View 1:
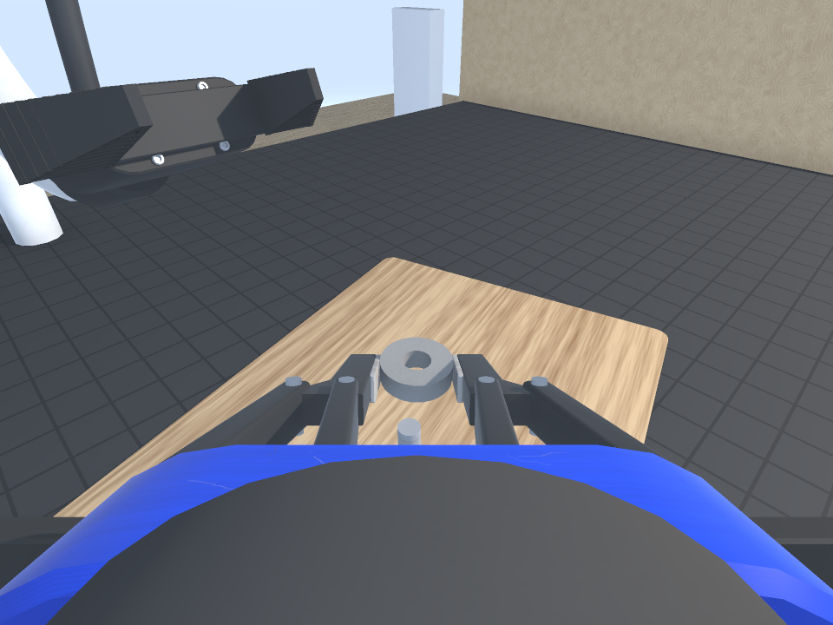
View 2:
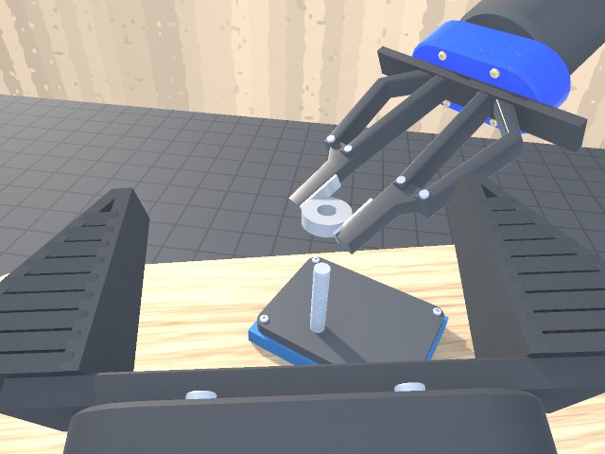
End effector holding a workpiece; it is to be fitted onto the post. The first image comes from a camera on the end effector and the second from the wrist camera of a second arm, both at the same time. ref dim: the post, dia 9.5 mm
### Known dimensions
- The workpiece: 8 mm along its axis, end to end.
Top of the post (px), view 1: (409, 426)
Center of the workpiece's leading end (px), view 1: (416, 376)
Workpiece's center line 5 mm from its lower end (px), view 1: (416, 366)
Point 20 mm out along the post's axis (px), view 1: (408, 390)
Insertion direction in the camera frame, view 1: [0.00, 0.82, 0.57]
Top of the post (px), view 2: (322, 268)
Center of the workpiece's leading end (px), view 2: (326, 222)
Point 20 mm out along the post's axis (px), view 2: (324, 240)
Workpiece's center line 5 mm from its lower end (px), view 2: (326, 215)
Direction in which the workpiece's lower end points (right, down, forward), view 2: [-0.02, 0.81, 0.59]
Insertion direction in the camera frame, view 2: [-0.03, 0.79, 0.61]
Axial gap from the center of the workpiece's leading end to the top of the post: 29.3 mm
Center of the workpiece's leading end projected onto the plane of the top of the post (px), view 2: (322, 263)
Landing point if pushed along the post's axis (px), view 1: (416, 431)
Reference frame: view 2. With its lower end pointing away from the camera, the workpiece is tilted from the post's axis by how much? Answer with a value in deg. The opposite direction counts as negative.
-2
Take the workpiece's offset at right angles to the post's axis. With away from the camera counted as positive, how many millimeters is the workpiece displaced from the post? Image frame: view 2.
3.9 mm
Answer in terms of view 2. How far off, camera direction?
3.9 mm too far from the camera.
